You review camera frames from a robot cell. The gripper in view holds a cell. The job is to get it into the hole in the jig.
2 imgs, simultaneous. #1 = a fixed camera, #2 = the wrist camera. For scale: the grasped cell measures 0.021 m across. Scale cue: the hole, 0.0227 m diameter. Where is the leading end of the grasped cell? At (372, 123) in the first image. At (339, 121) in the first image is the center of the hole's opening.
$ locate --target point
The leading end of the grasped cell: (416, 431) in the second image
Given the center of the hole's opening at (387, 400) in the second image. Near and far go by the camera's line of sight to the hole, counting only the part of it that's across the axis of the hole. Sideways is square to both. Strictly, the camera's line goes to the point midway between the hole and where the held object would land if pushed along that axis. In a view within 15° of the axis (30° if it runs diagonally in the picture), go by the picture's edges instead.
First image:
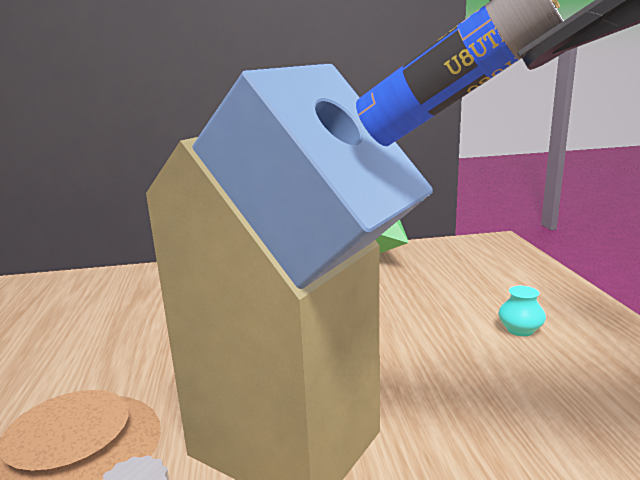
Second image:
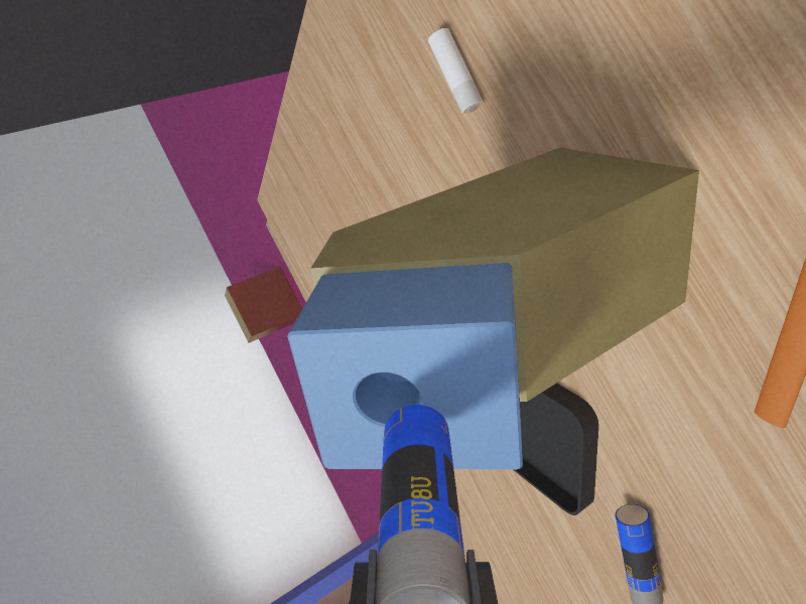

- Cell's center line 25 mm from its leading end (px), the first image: (428, 84)
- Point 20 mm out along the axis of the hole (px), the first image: (371, 85)
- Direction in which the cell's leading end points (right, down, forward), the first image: [-0.73, 0.43, 0.52]
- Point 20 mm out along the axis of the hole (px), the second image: (376, 441)
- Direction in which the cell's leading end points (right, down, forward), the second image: [0.00, -0.37, 0.93]
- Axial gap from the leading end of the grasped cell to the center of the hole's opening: 12 mm
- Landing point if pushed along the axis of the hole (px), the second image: (420, 407)
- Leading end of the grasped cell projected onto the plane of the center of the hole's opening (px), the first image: (352, 144)

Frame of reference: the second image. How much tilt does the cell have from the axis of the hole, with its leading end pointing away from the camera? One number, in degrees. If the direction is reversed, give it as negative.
9.4

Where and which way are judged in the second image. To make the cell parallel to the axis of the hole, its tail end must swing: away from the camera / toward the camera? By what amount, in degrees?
9.4° away

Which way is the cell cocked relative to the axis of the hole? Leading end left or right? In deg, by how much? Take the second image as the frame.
6.6° left

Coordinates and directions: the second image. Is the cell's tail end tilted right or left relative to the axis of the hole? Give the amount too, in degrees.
6.6° right

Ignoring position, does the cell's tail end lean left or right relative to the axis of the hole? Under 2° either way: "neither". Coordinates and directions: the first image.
Right

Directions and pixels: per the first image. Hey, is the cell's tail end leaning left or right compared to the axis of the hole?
Right

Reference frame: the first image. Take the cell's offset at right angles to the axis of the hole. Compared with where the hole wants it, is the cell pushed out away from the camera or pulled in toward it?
Pulled in
